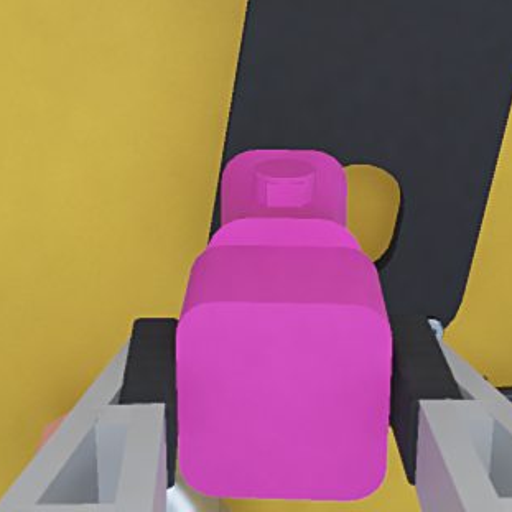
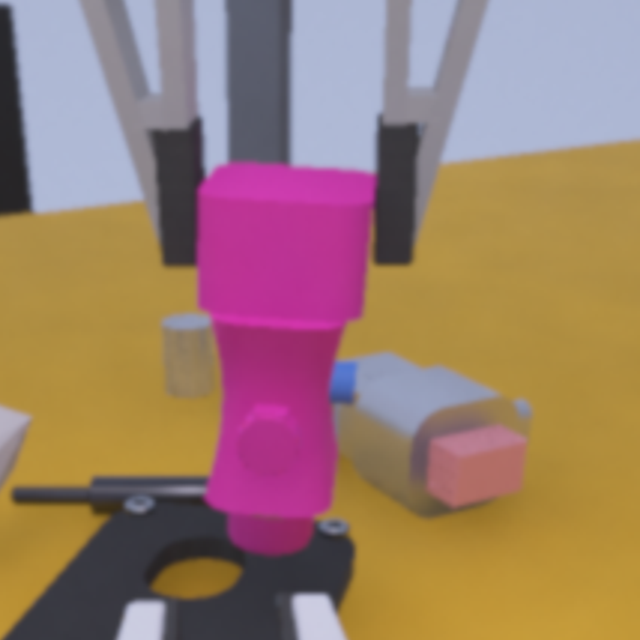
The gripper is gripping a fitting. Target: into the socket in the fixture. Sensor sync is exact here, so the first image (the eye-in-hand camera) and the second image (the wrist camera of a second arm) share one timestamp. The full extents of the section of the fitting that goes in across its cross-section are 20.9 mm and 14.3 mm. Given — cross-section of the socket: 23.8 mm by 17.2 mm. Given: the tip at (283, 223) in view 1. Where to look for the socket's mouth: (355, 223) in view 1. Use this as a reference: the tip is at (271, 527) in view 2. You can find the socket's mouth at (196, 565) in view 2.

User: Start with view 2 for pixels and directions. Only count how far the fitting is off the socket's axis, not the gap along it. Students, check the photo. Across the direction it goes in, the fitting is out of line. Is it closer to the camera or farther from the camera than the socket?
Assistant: Closer
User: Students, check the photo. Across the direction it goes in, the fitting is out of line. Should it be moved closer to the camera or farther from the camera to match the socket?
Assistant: Farther
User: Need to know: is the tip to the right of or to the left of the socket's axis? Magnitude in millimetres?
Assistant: Right, 13.6 mm
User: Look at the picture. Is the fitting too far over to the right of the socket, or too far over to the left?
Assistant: right
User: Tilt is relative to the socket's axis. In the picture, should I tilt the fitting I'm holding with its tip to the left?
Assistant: No
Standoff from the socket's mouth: 10.8 mm
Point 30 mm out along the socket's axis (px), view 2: (190, 410)
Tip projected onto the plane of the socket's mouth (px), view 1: (280, 201)
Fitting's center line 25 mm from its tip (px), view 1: (283, 284)
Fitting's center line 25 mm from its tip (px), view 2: (279, 389)
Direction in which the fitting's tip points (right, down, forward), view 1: [0.06, -0.26, 0.96]
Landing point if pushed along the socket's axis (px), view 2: (271, 581)
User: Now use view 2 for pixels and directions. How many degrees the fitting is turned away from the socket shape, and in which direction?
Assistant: 9.5° counterclockwise
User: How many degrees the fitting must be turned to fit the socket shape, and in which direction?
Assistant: 9.5° clockwise
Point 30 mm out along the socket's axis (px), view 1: (378, 295)
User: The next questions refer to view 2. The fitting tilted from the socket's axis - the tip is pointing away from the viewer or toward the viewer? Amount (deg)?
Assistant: Away, 0.9°
